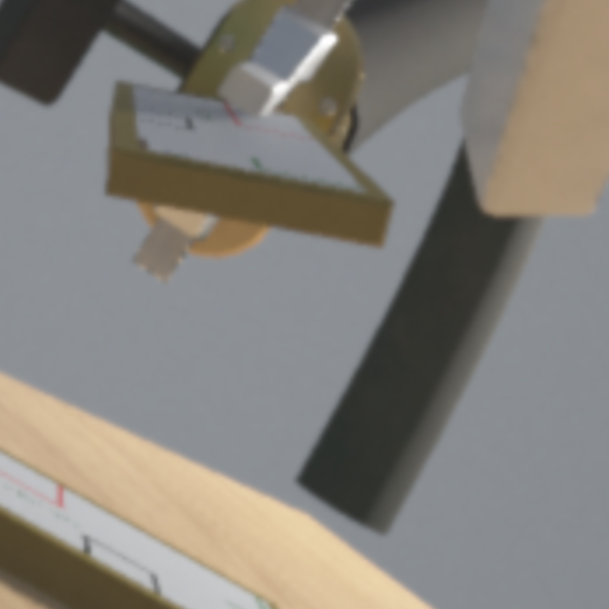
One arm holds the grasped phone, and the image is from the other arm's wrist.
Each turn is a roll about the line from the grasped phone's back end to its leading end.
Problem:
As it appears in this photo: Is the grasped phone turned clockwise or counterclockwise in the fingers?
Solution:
Counterclockwise
